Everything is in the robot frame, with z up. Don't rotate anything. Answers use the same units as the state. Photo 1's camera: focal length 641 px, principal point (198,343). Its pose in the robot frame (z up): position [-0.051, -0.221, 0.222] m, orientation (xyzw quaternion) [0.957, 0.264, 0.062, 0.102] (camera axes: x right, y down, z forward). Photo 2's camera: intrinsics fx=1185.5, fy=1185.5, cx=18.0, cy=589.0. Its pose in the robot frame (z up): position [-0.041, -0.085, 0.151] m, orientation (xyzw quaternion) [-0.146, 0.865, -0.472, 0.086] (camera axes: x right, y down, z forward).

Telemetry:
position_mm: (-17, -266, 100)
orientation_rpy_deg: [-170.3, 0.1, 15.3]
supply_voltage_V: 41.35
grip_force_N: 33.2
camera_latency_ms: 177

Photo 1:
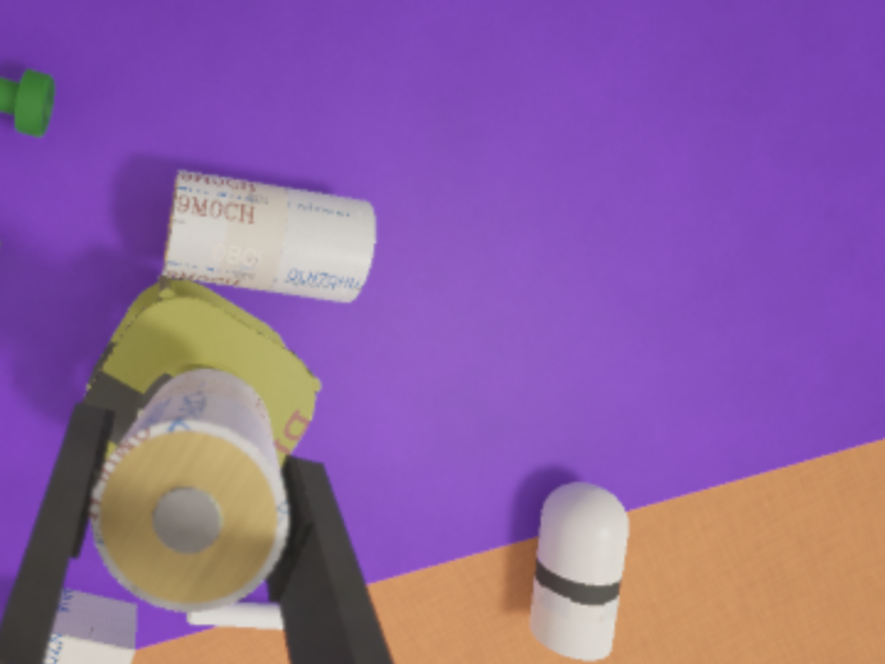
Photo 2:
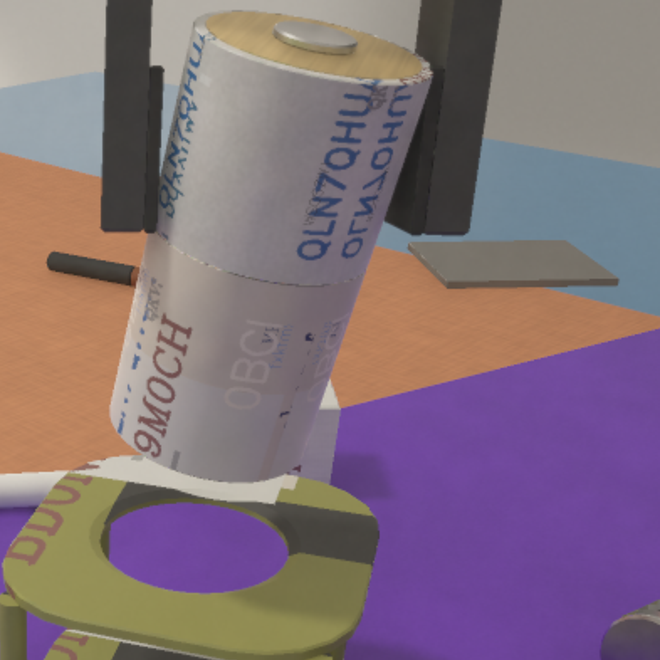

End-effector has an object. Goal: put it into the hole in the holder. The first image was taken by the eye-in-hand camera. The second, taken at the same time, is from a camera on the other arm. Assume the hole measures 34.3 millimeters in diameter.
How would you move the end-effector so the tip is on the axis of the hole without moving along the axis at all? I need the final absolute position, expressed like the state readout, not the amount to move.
(-15, -272, 100)
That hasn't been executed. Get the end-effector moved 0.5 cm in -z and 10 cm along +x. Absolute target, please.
(83, -266, 95)
